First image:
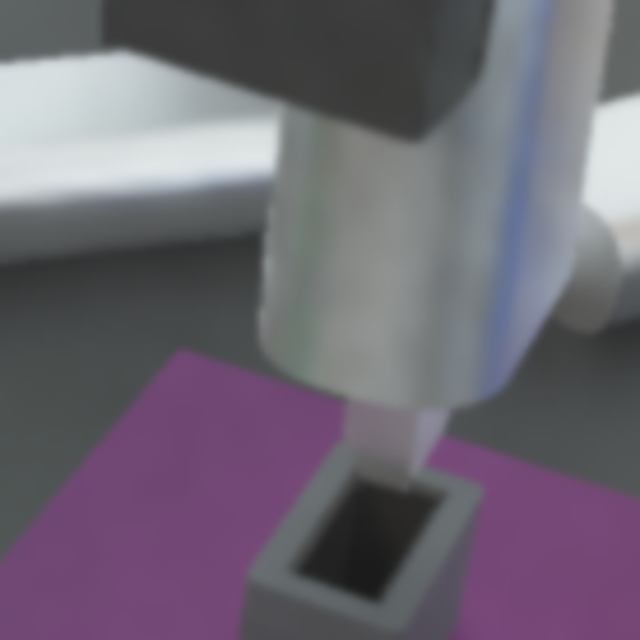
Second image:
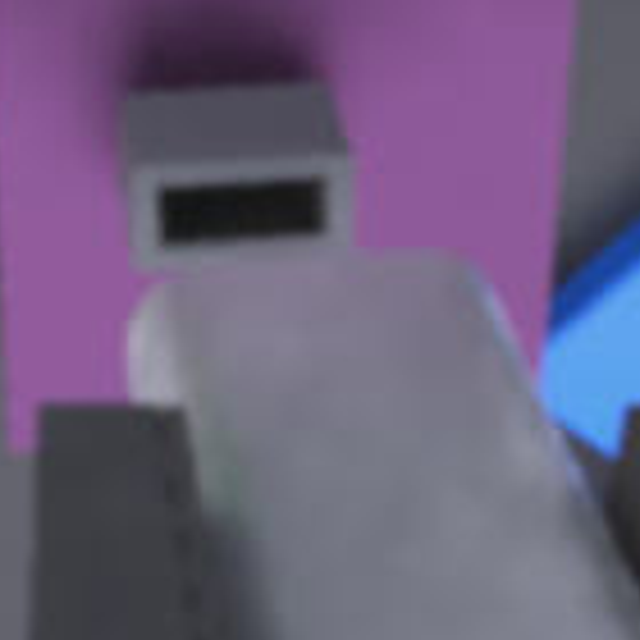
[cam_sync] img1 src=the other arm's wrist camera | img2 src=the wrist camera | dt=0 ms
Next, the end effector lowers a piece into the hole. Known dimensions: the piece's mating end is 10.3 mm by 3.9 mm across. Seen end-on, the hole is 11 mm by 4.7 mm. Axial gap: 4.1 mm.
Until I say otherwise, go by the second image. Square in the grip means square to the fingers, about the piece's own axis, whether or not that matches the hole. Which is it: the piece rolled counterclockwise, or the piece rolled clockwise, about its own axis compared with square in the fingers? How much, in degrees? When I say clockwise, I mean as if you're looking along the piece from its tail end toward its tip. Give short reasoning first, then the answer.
Across its tip, its midline runs from (232, 259) to (330, 251)
Square in the fingers, that would run from (232, 256) to (329, 254)
So it's rolled about 5° counterclockwise
Answer: Counterclockwise, 5°

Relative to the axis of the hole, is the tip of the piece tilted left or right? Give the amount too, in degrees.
Left, 2°

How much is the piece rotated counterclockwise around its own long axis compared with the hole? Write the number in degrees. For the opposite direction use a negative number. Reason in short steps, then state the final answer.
Across its tip, its midline runs from (232, 259) to (330, 251)
Matched to the hole, that would run from (232, 259) to (329, 252)
So it's rolled about 1° counterclockwise
Answer: 1

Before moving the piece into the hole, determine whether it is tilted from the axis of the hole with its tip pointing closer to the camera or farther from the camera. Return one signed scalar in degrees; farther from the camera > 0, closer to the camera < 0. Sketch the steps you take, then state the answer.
Tip at (281, 255)
30 mm back along its center line: (383, 558)
If it were straight, that would be at (368, 581)
The difference has a component of 18.5 px closer to the camera
At about 13.37 px/mm, that's 18.5 / 13.37 = 1.4 mm
Its tail end leans asin(1.4 / 30) = 3° that way, so its tip points farther from the camera
Answer: 3

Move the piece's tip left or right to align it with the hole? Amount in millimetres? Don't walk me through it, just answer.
Left, 1.8 mm

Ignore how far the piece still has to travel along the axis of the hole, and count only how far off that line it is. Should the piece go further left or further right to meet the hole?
left

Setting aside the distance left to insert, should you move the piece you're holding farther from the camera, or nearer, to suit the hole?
Nearer

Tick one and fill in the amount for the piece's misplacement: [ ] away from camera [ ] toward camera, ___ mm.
Away from camera, 1.0 mm

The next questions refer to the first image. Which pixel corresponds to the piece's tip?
(401, 455)

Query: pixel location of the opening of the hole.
(369, 530)

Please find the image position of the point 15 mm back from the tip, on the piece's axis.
(431, 214)

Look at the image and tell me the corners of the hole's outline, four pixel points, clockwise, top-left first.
(362, 467), (440, 493), (376, 599), (294, 569)

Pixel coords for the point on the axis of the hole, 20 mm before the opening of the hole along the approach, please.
(422, 219)

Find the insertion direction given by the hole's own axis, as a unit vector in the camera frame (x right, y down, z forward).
[-0.07, 0.88, 0.47]

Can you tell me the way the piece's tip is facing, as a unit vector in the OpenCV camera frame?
[-0.03, 0.90, 0.43]

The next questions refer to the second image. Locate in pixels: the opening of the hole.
(242, 214)

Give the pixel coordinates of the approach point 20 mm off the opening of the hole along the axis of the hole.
(290, 406)

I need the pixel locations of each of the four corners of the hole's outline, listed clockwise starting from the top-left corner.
(162, 191), (323, 181), (322, 237), (163, 247)

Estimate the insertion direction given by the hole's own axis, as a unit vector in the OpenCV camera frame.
[-0.01, -0.48, 0.88]

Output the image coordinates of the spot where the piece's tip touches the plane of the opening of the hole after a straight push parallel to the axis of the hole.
(271, 219)

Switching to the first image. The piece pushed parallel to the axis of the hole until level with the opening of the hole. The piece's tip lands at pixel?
(391, 515)
